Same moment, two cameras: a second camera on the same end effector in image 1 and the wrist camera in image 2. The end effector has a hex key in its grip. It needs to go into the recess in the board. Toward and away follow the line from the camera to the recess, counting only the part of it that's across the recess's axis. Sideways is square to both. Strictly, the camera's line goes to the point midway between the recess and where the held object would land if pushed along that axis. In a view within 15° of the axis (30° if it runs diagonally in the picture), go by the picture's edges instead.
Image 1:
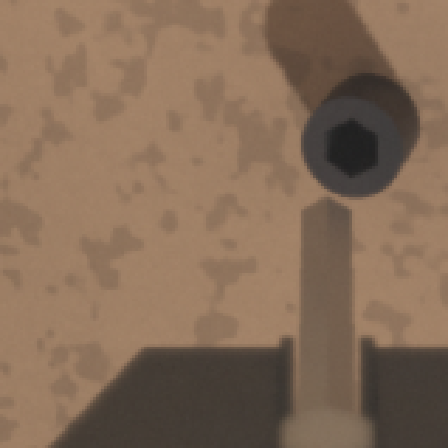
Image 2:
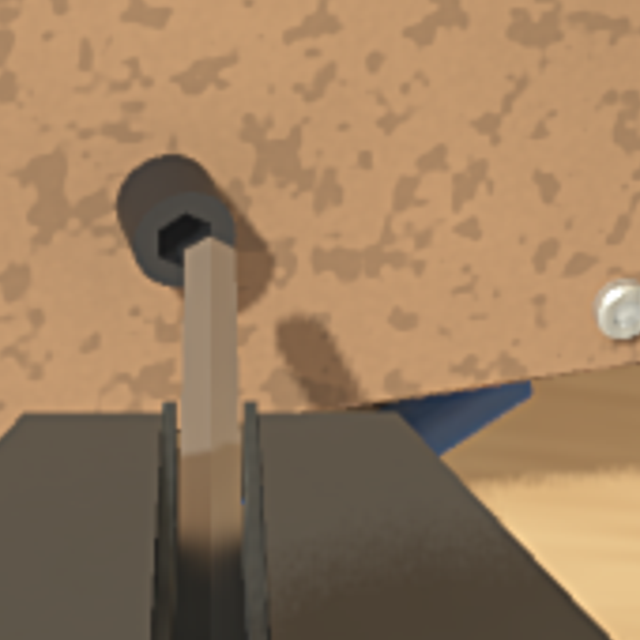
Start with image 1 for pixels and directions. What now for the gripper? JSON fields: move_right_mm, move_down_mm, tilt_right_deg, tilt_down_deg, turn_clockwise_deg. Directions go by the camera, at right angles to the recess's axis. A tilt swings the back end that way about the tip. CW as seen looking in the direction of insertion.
{"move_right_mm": -0.1, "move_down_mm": -2.2, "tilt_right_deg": -15, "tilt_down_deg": -5, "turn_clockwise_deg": 0}
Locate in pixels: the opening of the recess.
(351, 148)
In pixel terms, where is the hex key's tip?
(326, 220)
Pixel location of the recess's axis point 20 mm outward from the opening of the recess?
(258, 273)
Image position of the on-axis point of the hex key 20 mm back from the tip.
(326, 405)
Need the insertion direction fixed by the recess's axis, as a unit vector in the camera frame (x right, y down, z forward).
[0.25, -0.12, 0.96]
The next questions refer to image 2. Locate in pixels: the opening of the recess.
(185, 240)
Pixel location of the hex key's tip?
(210, 261)
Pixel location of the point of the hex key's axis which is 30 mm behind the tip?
(210, 565)
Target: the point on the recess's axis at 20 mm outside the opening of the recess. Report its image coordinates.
(278, 433)
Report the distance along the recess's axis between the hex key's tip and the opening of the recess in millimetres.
6.4 mm
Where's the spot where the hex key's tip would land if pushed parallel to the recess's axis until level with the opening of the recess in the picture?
(183, 207)
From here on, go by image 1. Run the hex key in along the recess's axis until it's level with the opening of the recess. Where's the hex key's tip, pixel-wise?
(353, 183)
